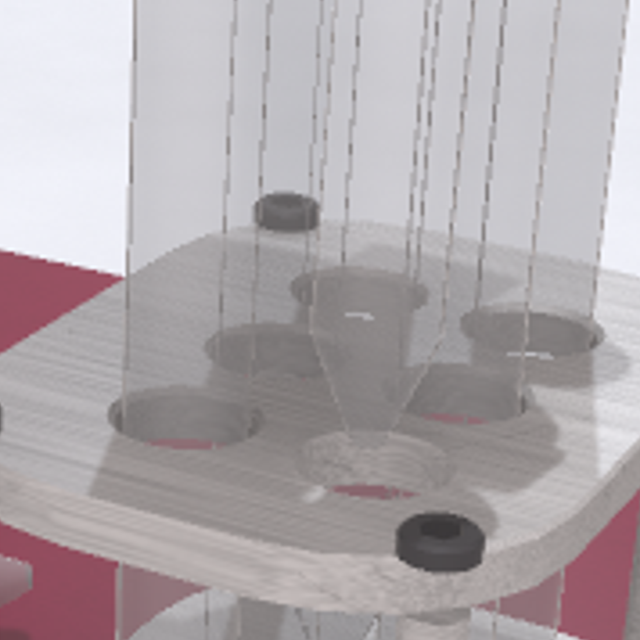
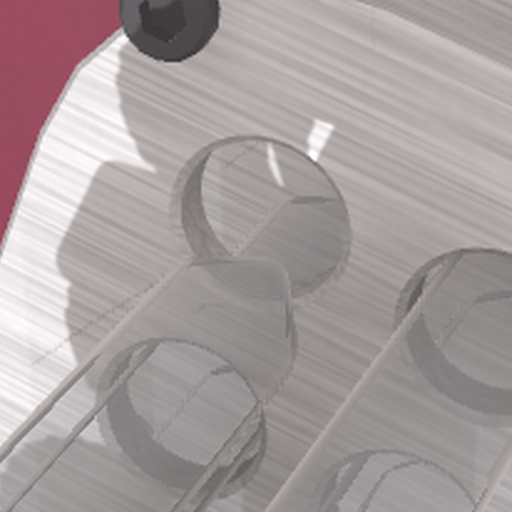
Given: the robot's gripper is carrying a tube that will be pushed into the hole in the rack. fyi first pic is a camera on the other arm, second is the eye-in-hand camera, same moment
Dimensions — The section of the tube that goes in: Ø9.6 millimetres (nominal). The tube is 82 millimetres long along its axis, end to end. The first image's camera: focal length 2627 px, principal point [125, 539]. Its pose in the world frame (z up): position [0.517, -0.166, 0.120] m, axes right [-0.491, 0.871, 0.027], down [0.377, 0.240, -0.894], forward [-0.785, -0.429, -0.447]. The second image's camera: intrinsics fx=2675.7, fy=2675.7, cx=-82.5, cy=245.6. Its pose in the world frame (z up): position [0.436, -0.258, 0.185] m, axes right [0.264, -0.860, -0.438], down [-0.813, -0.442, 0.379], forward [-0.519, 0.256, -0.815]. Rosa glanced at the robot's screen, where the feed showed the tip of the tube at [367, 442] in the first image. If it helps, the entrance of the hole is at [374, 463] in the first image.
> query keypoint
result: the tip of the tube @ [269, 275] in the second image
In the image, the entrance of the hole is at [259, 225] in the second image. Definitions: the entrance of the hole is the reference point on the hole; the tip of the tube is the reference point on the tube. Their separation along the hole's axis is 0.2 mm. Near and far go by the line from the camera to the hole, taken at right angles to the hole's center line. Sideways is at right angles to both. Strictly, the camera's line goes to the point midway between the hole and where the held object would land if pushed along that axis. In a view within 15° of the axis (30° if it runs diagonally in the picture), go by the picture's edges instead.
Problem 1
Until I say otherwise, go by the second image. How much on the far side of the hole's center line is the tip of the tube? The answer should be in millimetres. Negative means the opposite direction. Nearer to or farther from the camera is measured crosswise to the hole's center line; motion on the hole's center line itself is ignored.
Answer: 2.1

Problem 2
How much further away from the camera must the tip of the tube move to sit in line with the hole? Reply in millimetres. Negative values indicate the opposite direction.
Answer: -2.1

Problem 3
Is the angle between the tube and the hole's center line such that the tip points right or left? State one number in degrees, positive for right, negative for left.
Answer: 0
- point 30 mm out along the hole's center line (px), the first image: [404, 59]
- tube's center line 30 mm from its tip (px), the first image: [400, 43]
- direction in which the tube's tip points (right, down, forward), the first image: [-0.04, 0.90, 0.44]
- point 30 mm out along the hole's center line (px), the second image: [68, 438]
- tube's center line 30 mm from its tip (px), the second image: [77, 496]
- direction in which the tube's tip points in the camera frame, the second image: [0.45, -0.38, 0.81]
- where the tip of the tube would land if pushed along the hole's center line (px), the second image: [270, 274]
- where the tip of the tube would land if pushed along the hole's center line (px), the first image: [366, 444]
